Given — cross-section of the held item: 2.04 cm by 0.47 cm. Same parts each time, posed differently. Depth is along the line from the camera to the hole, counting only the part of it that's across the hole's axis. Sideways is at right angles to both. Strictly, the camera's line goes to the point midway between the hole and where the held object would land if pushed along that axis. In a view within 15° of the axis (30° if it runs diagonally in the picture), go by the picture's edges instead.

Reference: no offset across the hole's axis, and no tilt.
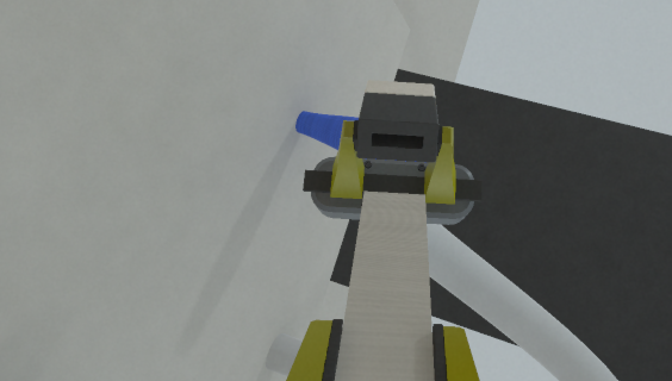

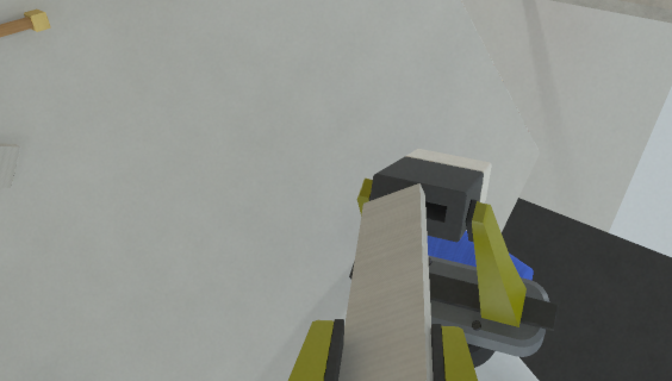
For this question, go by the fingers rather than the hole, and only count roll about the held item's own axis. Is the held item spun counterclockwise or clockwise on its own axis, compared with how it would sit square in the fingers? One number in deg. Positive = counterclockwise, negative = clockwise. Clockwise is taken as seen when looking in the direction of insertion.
+26
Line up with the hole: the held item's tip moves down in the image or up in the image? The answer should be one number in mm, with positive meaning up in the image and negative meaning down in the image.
-4
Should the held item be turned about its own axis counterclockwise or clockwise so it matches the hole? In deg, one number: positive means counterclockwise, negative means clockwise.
-28

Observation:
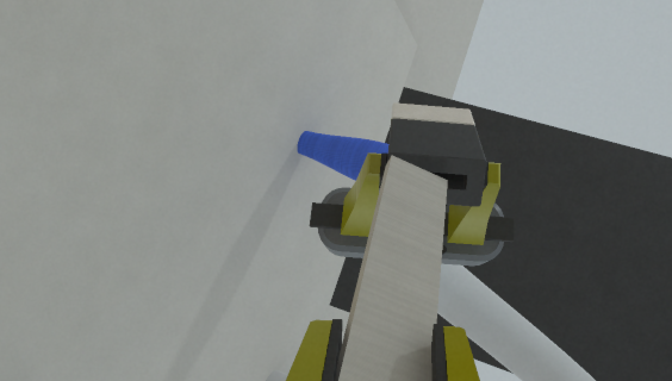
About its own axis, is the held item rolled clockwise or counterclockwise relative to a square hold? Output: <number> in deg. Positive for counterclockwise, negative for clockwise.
-22
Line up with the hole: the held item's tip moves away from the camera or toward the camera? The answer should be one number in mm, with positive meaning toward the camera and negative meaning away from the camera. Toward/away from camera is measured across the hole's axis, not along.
-5
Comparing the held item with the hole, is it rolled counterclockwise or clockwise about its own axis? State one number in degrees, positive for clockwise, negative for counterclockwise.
+21

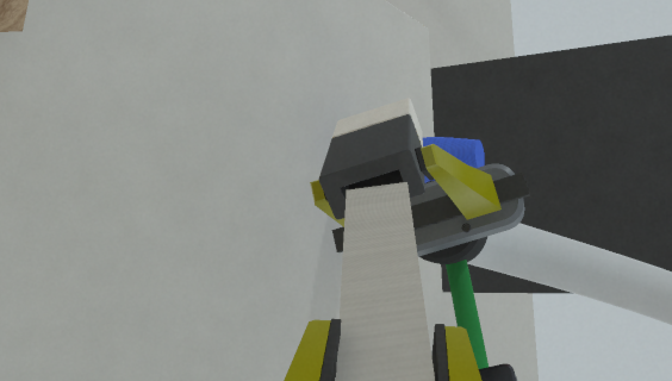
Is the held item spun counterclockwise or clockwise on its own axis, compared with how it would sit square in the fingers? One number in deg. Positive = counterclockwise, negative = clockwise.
+10
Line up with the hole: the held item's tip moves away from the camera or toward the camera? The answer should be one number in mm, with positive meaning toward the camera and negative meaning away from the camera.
-1
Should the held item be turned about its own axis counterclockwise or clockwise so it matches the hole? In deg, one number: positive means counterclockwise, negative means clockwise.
+12

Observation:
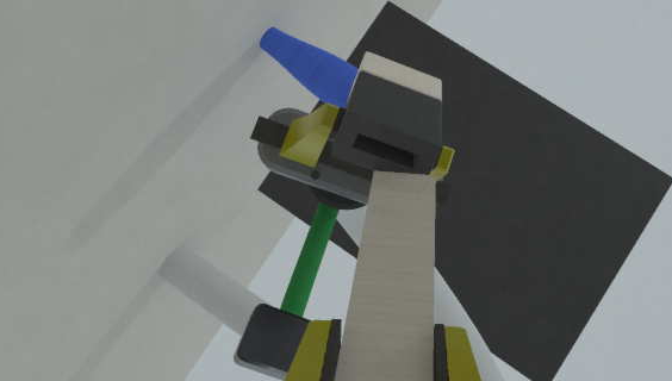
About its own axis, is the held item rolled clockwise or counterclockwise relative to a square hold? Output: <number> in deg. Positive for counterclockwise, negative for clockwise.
0
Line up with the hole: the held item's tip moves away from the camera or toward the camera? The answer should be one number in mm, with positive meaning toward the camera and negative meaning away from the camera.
+7
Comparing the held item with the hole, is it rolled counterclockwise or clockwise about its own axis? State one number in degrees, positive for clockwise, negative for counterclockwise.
-18

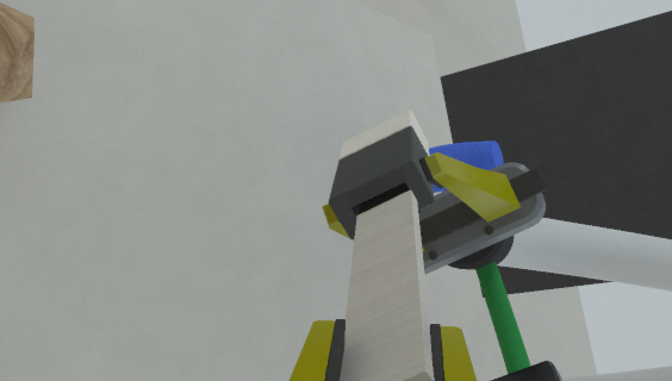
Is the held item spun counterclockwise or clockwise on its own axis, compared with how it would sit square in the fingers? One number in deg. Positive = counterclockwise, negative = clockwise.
+31
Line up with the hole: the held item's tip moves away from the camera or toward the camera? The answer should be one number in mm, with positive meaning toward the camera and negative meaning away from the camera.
-1
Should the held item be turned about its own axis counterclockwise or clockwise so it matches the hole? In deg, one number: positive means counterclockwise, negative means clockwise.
0

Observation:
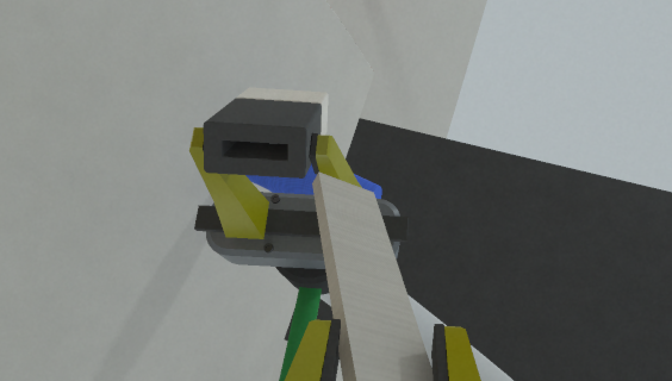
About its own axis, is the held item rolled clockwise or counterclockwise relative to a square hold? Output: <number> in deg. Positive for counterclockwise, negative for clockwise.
-26
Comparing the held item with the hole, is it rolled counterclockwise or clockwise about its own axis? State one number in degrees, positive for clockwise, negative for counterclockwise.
+25

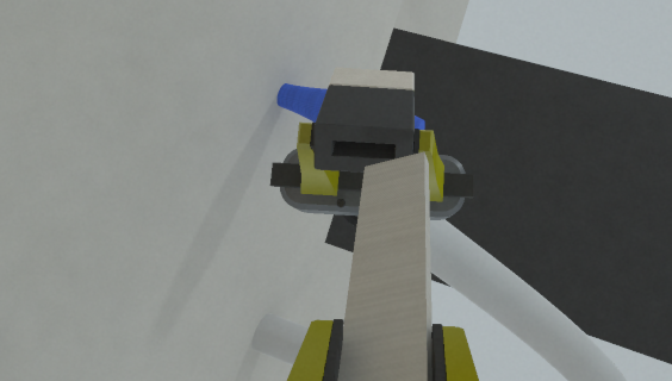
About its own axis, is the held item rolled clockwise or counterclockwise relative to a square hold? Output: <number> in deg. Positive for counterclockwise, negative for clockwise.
+21
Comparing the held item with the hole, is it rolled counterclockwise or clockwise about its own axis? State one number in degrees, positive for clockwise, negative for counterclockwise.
-21
